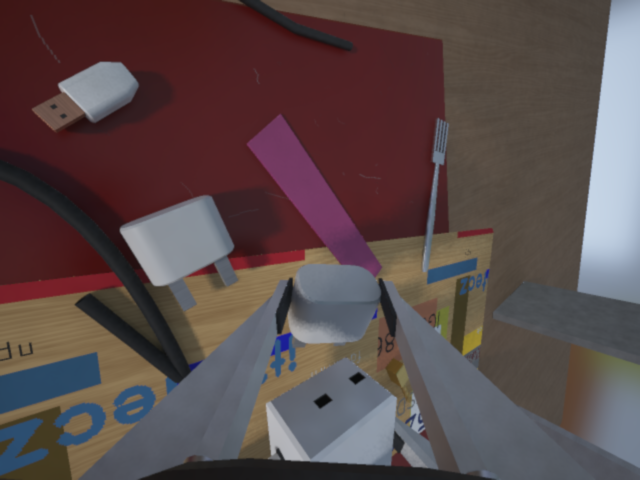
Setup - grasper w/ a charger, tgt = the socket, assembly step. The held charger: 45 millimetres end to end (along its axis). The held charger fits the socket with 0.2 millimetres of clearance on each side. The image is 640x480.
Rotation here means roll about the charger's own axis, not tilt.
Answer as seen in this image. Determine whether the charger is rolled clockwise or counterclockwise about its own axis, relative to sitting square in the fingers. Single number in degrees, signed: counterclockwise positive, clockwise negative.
14
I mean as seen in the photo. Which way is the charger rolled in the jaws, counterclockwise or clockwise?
Counterclockwise
